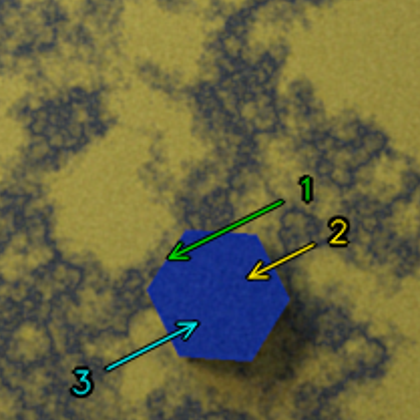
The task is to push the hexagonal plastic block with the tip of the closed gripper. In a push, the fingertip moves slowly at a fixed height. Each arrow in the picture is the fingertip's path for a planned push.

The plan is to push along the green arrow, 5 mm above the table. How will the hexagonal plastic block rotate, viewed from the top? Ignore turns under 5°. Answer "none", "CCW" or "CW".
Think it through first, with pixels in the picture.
The push goes from (281, 201) to (170, 257).
In the picture, it goes mostly left.
The center of mass is at (216, 294).
The push's line passes above the center of mass.
Pushing left, above the center of mass, turns it counterclockwise.
Answer: CCW
